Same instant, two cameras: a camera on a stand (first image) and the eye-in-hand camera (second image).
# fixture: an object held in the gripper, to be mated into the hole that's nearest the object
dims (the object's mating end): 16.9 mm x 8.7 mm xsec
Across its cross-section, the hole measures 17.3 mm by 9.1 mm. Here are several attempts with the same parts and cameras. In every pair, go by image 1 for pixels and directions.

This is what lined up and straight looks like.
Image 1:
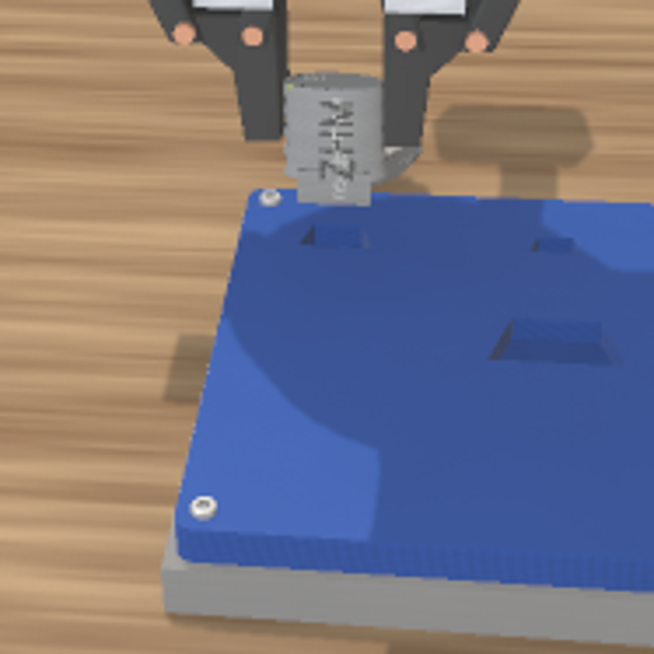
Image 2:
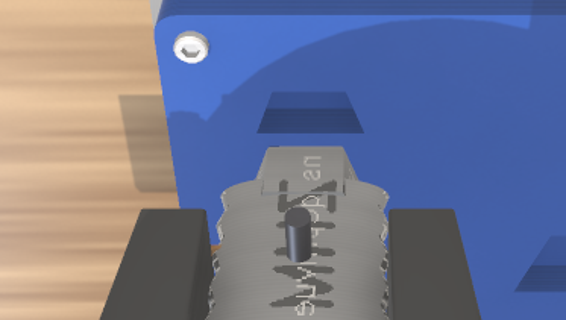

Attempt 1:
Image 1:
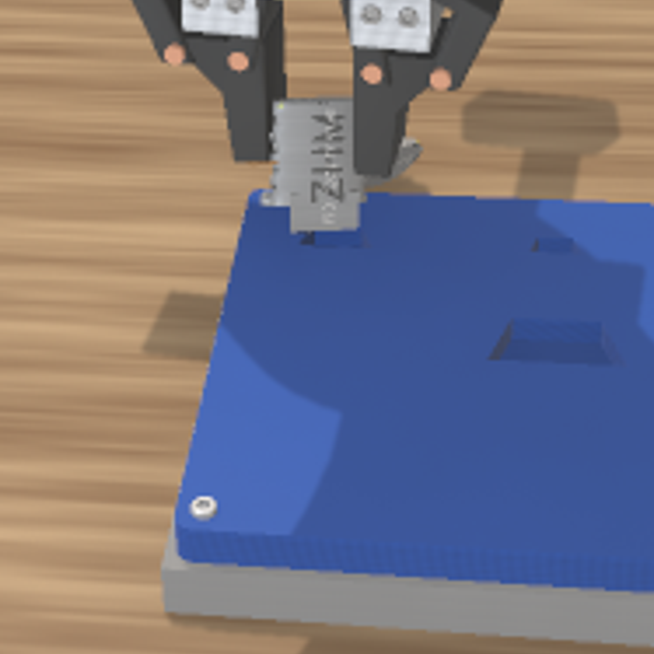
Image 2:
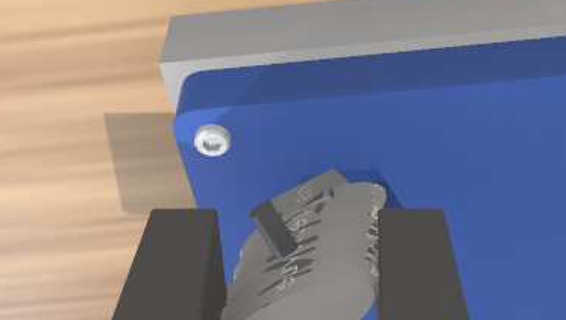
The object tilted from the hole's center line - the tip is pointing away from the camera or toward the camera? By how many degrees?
21° toward

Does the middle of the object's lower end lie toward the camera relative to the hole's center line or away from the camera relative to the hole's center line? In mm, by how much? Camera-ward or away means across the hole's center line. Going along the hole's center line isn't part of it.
0.5 mm away

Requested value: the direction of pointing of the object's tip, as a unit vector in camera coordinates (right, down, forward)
[-0.01, 0.99, 0.17]

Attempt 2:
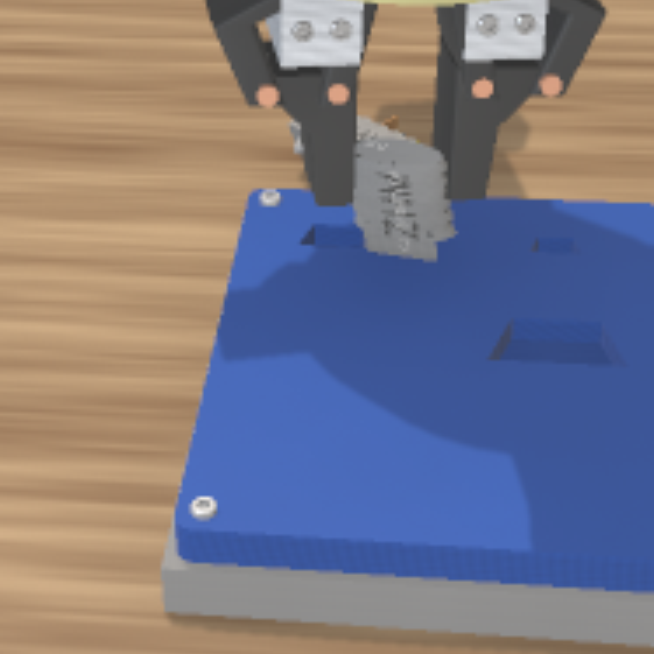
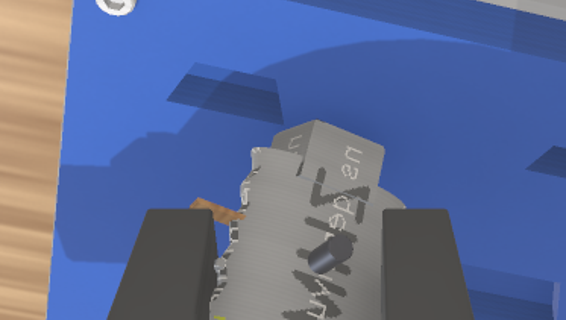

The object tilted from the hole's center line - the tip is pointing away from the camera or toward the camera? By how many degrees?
14° away

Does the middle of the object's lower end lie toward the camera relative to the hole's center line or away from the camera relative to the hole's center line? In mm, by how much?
5.2 mm toward

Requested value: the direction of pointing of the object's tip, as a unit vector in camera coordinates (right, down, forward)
[0.16, 0.71, 0.68]

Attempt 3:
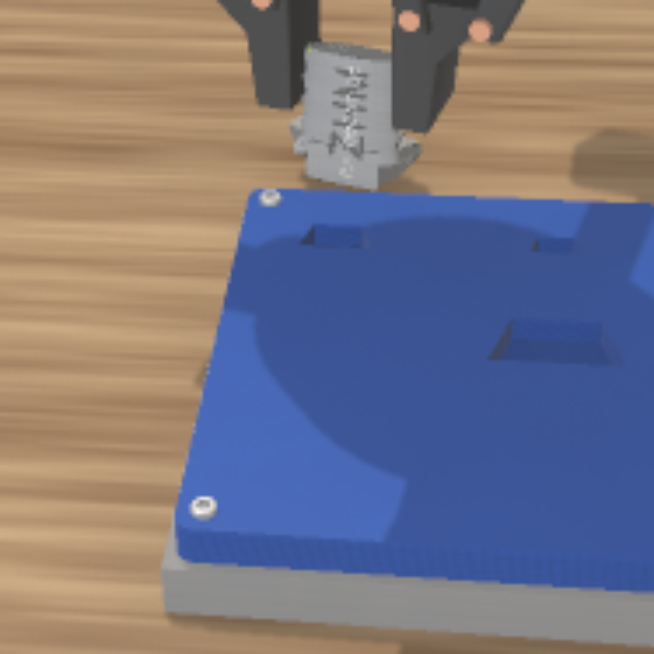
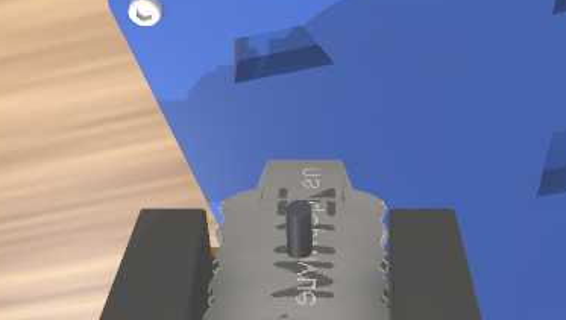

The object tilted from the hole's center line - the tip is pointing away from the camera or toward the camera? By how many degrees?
8° toward

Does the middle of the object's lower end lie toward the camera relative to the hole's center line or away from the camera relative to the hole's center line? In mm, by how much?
8.4 mm toward

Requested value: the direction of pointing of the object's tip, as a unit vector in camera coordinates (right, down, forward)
[-0.03, 0.92, 0.38]

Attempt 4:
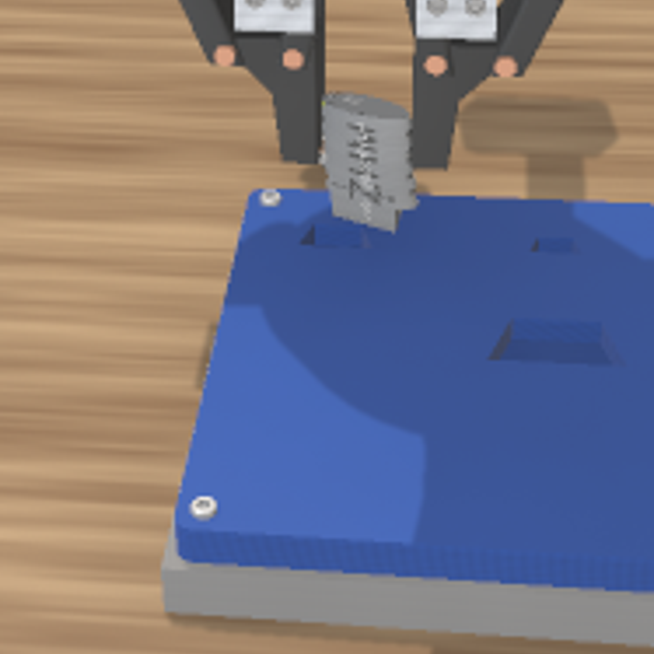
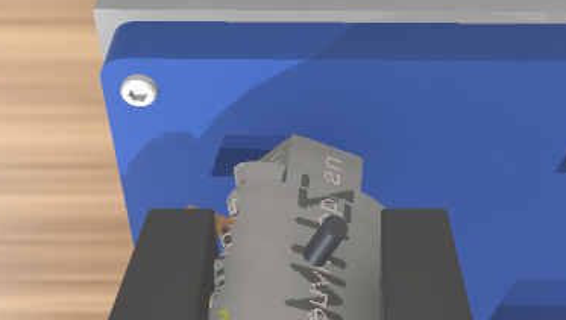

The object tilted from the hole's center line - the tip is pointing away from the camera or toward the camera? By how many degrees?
2° away

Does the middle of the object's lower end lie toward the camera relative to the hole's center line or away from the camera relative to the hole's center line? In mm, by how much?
2.5 mm away

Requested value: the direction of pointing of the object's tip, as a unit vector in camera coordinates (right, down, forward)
[0.09, 0.84, 0.53]

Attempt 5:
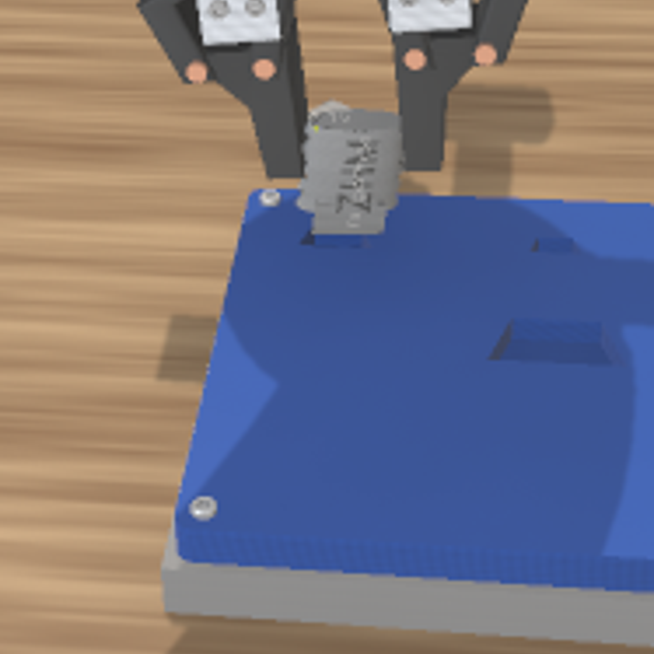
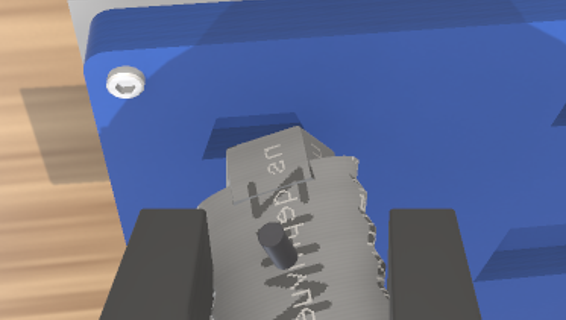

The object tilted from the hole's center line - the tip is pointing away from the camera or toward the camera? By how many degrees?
7° away

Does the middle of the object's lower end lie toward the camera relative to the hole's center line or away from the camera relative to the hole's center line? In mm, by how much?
0.3 mm away

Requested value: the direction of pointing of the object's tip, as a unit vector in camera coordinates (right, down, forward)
[-0.07, 0.80, 0.60]
